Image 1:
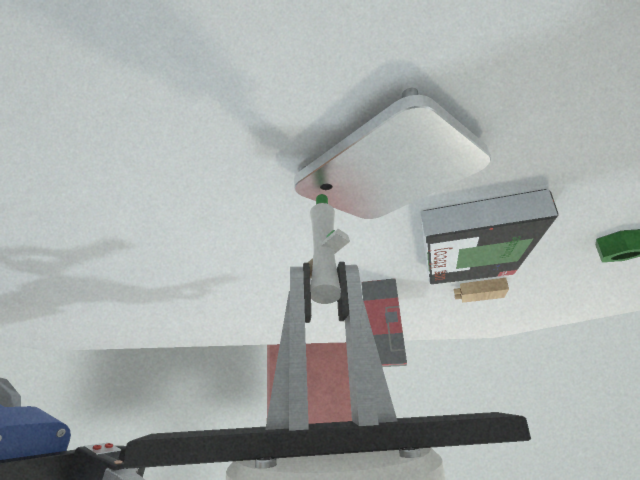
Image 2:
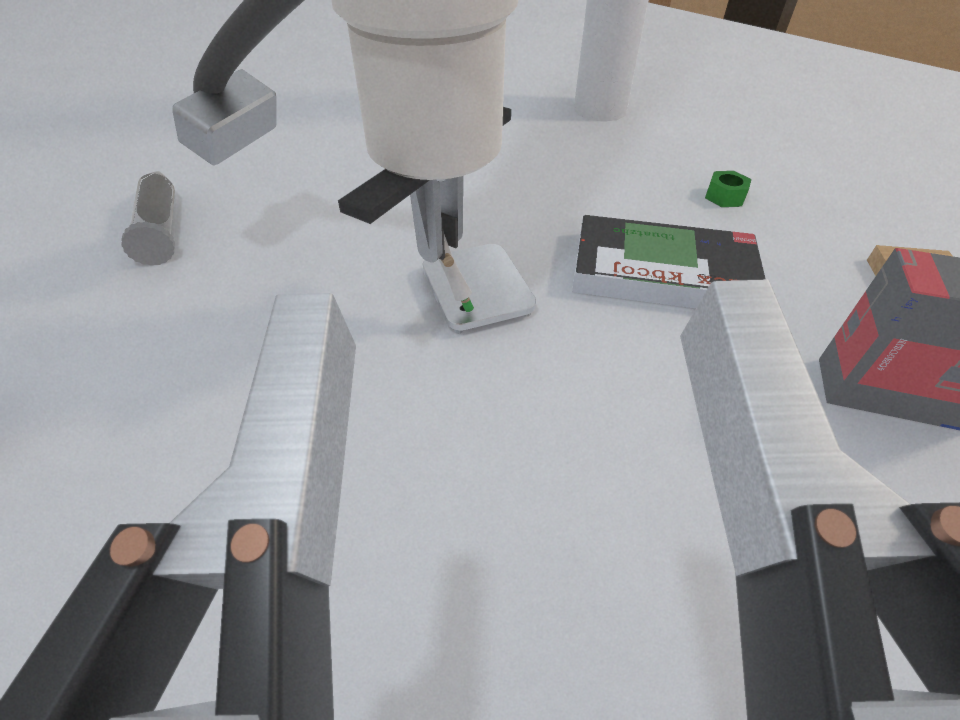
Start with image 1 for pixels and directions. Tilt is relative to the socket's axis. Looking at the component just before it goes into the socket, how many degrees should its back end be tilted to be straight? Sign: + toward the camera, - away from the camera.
-24.0°
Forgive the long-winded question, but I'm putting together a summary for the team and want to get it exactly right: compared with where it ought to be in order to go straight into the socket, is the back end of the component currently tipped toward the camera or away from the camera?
Toward
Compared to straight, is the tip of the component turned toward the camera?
No
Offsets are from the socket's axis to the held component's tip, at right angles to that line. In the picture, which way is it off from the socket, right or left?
left
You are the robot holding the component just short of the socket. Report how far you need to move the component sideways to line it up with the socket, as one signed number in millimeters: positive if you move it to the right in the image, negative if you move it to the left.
+2.1 mm
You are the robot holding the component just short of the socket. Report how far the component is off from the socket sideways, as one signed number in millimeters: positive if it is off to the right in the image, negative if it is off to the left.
-2.1 mm
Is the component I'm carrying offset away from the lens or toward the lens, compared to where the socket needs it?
It's offset away from the lens.
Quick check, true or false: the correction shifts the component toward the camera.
True
